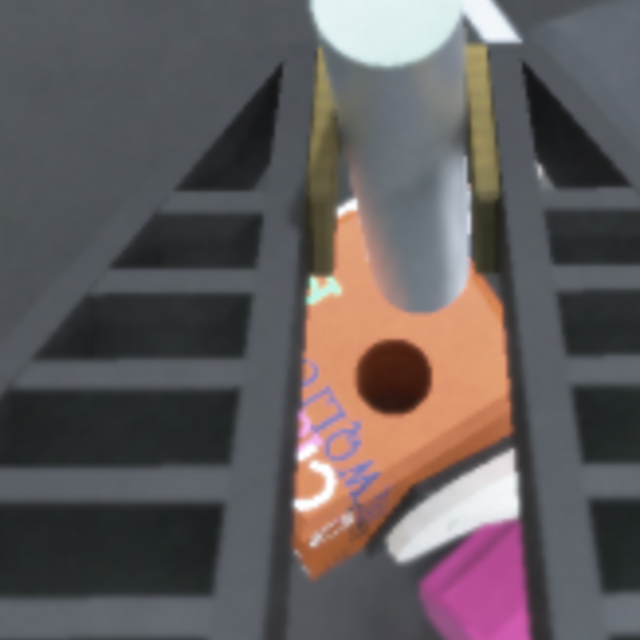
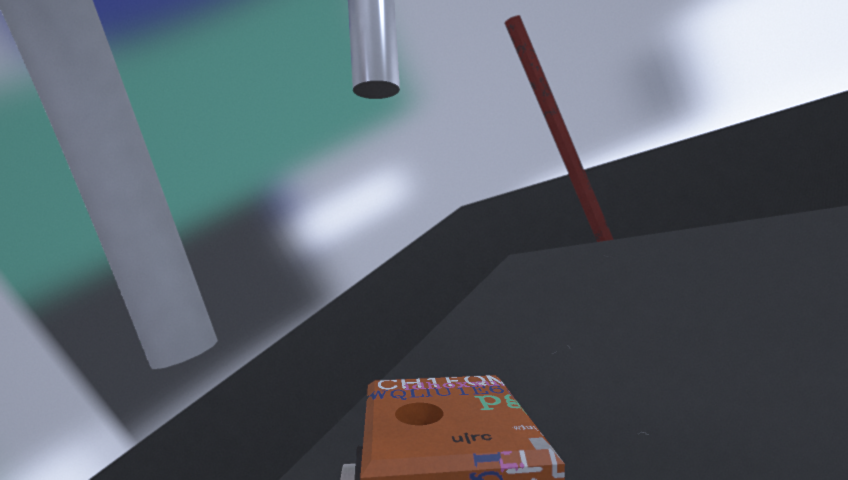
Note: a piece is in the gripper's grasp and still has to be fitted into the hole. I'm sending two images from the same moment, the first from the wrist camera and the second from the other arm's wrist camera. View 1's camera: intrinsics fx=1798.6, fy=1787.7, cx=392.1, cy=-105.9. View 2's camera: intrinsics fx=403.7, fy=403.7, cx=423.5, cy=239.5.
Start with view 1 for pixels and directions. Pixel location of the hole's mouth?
(393, 376)
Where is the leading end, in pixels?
(420, 265)
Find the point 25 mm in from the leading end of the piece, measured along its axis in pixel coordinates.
(410, 185)
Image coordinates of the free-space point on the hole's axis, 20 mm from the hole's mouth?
(392, 329)
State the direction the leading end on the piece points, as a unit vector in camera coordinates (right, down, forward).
[0.04, 0.44, 0.90]
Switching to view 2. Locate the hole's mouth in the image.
(419, 413)
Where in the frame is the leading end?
(376, 90)
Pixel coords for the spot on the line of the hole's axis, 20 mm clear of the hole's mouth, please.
(418, 314)
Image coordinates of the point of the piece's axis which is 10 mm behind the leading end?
(373, 39)
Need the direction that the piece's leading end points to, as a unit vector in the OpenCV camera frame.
[0.06, 1.00, -0.03]
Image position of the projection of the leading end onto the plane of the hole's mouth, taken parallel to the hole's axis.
(379, 412)
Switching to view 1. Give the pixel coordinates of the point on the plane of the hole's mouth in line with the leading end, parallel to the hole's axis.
(418, 437)
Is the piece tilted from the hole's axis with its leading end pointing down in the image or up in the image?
up
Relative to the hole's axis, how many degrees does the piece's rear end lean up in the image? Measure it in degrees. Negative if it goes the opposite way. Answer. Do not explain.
-4
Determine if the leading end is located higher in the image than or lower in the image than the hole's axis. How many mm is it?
lower, 8 mm
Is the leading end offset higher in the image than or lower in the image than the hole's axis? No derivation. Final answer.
lower
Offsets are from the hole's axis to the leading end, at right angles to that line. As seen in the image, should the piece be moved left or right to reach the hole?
Left
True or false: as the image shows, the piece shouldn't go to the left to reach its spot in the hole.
False
